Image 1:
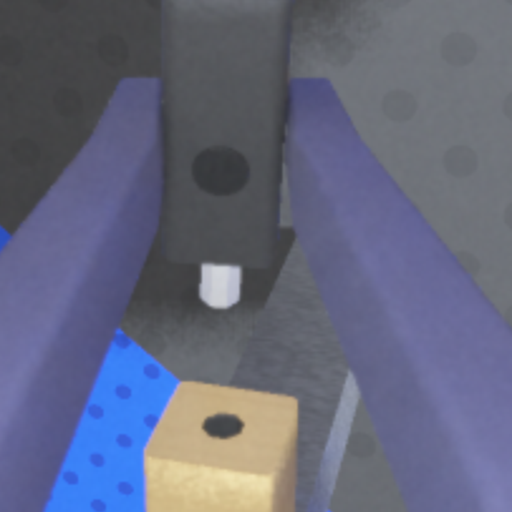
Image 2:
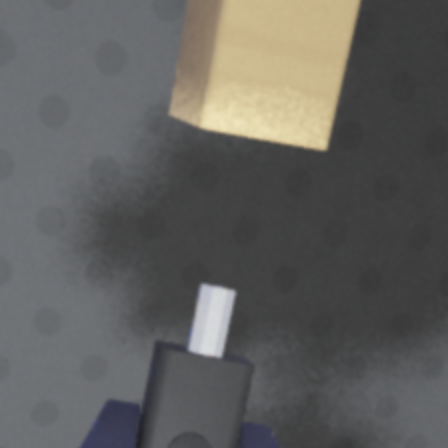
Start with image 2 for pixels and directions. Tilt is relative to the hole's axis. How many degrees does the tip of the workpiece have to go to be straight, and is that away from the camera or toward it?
11°, toward the camera

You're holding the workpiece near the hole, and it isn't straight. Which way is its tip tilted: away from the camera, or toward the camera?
away

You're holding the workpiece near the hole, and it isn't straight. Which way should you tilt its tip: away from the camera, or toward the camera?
toward

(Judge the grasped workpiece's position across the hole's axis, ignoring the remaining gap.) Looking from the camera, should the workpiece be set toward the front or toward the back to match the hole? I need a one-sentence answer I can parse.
It should be set toward the back.
